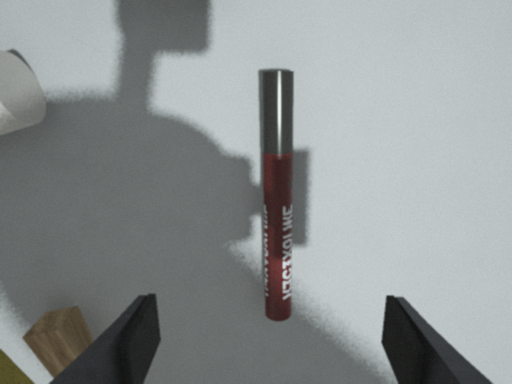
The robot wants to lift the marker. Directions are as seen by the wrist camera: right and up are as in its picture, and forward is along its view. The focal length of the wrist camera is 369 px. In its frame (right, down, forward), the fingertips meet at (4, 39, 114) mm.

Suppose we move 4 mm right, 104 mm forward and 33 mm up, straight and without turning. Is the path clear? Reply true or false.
false

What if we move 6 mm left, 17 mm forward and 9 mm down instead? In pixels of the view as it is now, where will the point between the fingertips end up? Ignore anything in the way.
(249, 325)

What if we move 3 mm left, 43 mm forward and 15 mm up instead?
(259, 247)
